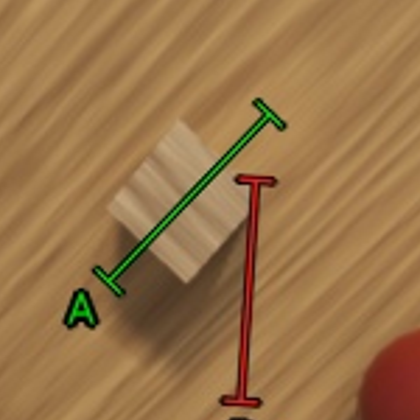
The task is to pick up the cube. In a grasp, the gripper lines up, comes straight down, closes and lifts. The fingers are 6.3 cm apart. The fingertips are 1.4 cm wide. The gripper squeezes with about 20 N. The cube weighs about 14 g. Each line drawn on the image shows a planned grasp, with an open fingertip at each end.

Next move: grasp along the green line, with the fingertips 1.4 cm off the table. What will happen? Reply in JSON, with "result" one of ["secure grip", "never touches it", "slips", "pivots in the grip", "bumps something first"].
{"result": "secure grip"}
